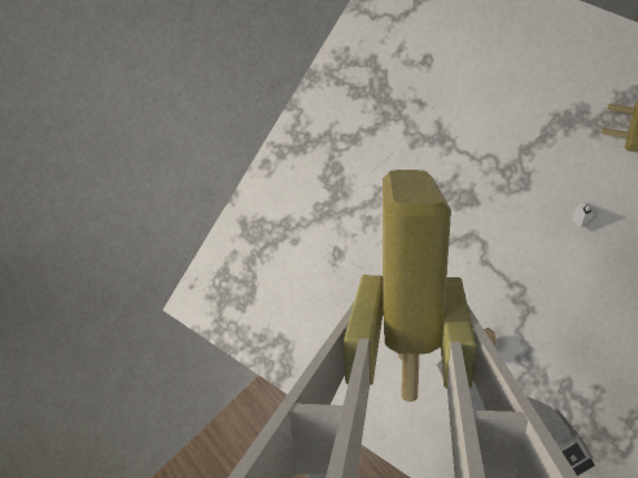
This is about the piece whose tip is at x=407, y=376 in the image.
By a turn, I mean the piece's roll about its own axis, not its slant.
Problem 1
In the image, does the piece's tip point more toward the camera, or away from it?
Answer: away
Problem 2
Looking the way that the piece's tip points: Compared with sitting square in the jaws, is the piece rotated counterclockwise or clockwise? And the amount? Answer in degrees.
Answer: counterclockwise, 5°
